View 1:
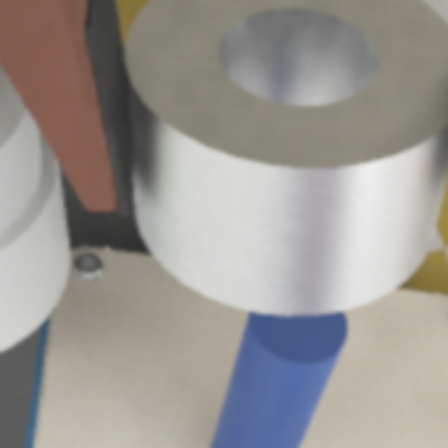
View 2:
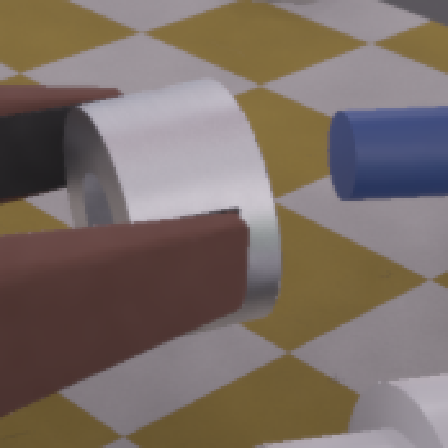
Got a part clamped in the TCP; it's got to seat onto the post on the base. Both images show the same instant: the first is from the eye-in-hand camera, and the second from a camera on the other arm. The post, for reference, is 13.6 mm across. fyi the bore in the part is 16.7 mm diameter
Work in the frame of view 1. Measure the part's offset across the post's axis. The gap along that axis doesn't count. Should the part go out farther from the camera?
No
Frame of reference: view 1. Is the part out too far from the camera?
Yes
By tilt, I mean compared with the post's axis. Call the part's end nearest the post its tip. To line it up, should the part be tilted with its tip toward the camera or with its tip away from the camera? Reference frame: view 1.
Tilt it 5° with its tip away from the camera.
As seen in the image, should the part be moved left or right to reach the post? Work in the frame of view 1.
Right
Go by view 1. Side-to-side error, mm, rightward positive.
-6 mm
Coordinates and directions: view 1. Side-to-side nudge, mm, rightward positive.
6 mm
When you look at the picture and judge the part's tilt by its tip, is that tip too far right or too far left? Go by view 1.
The tip is too far right.
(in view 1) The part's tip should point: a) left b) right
a
